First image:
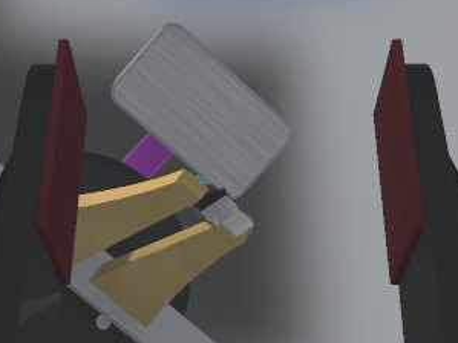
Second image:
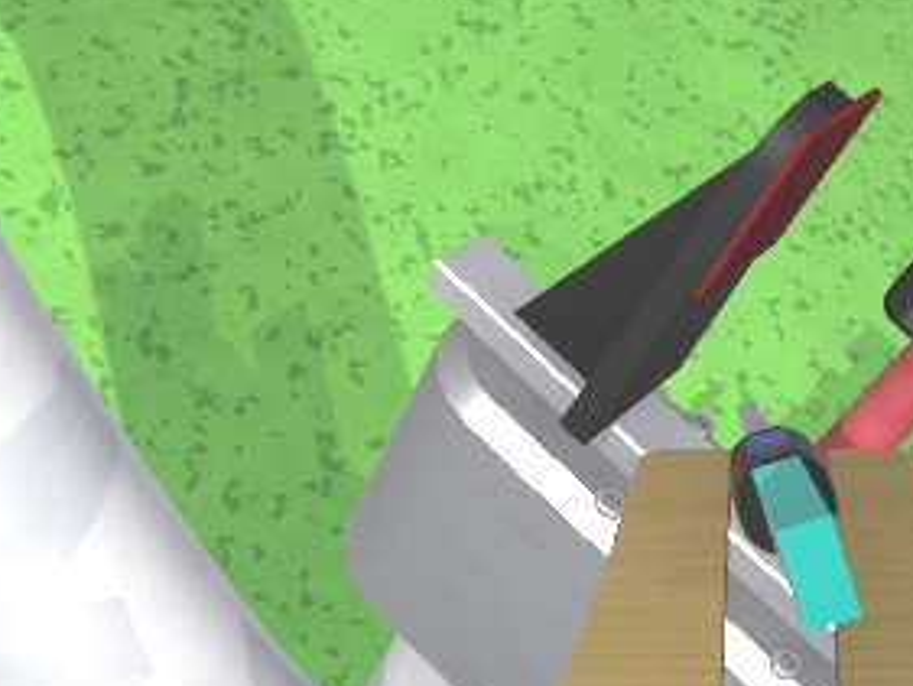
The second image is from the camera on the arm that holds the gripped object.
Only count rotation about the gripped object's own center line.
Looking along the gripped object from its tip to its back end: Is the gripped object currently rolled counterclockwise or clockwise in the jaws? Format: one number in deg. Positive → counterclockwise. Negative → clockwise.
-17
